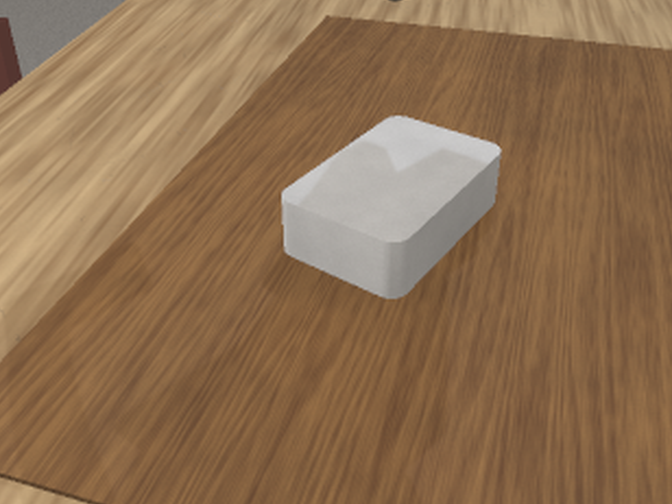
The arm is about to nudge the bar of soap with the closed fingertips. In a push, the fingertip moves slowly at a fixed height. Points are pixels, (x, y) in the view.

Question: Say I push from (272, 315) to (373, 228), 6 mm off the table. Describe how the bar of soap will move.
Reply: It slides along with almost no turn.
